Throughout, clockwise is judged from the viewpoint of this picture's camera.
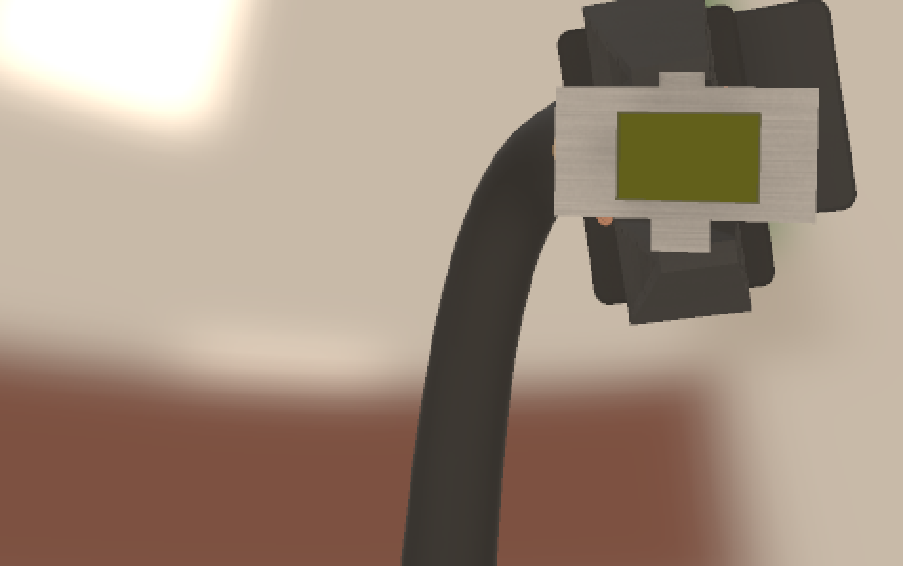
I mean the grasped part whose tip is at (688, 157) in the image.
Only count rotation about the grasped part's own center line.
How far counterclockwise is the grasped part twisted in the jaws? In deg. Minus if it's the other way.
-9
